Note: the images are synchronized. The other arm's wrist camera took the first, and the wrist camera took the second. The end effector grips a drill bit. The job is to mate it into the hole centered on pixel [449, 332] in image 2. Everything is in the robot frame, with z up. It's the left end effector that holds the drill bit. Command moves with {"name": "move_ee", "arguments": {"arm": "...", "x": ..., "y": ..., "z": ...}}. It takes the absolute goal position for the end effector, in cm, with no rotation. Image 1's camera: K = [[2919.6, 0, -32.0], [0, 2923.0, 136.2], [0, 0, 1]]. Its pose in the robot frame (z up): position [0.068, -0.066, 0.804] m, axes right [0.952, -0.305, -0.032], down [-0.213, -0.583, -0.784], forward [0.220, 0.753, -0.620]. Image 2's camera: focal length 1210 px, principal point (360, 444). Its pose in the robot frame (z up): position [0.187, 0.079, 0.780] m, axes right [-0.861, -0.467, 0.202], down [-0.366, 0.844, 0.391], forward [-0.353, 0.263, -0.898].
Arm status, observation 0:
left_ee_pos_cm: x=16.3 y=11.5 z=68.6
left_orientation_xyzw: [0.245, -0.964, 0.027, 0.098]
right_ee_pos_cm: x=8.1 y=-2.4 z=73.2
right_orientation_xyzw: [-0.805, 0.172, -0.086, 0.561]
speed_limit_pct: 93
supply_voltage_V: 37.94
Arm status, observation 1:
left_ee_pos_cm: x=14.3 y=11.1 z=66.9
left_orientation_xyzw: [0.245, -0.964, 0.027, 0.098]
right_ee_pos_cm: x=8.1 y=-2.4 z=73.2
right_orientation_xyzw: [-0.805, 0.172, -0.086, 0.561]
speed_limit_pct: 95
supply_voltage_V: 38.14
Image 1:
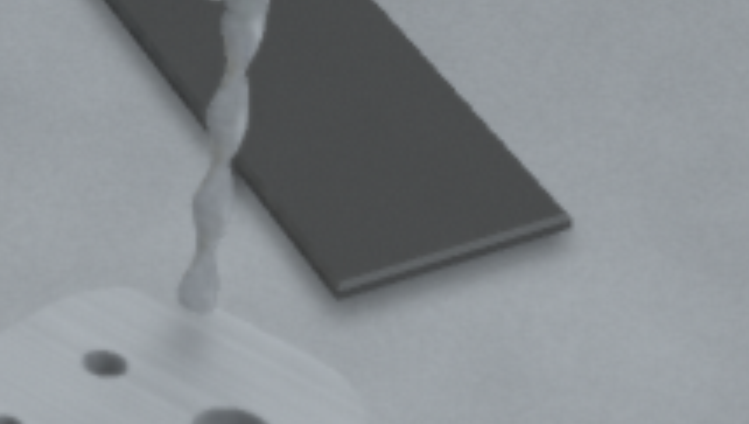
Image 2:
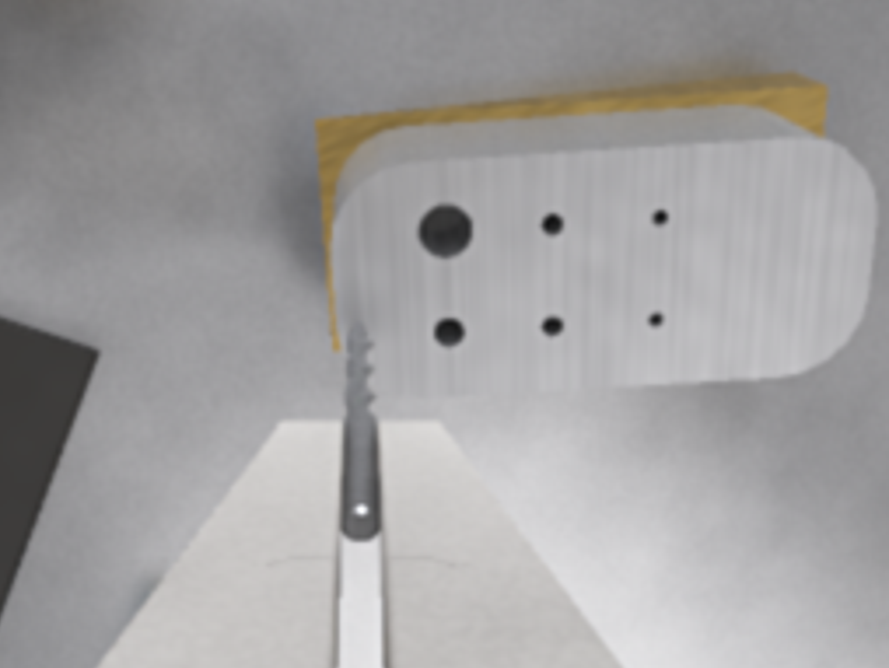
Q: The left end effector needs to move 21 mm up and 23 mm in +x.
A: {"name": "move_ee", "arguments": {"arm": "left", "x": 16.6, "y": 11.1, "z": 69.0}}
